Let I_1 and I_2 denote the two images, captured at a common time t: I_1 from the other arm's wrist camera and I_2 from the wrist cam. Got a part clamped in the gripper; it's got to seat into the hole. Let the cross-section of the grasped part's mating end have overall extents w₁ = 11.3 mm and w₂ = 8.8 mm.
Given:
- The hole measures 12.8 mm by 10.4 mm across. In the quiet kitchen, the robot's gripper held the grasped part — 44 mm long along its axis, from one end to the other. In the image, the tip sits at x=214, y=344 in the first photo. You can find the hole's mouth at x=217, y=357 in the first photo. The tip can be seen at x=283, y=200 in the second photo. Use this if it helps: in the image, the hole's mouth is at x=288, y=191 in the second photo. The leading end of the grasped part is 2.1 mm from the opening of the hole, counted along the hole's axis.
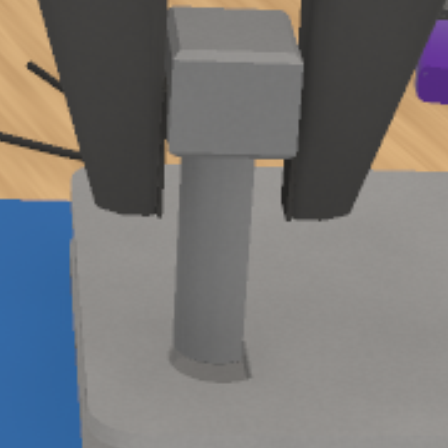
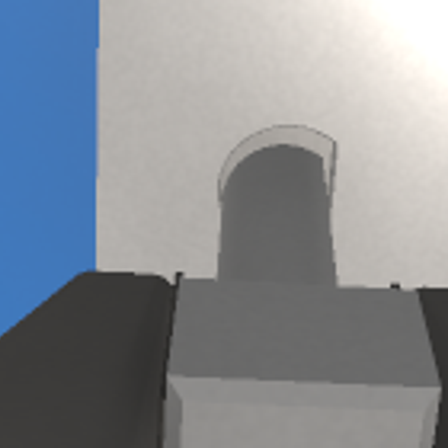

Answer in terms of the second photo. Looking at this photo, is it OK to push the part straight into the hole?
Yes. It's lined up and straight, so push it straight in.
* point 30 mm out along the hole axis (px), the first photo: x=230, y=151
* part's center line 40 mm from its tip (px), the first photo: x=231, y=60
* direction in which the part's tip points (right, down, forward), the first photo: [-0.10, 0.81, 0.58]
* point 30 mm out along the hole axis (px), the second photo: x=298, y=360
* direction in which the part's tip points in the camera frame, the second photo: [-0.07, -0.40, 0.91]
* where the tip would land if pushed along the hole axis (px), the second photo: x=283, y=191
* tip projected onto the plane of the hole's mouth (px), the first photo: x=213, y=357
